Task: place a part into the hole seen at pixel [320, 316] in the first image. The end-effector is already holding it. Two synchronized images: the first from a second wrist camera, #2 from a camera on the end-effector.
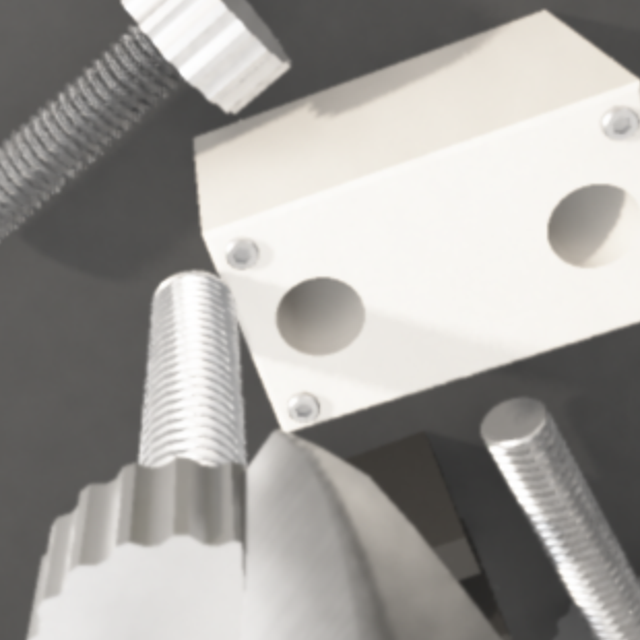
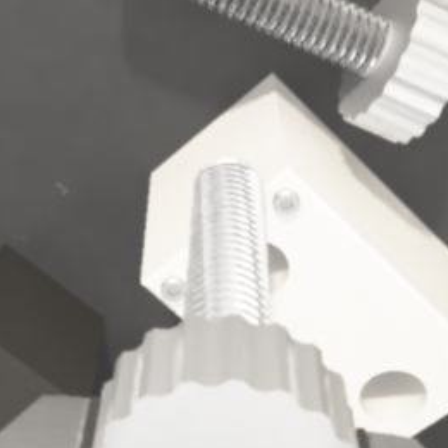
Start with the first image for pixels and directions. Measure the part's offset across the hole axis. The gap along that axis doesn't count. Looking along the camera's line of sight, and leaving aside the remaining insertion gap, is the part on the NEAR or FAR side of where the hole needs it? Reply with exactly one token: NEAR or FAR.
NEAR
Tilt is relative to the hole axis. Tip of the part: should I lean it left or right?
Left.
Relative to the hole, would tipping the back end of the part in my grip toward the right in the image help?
Yes
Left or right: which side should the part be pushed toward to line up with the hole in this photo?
right
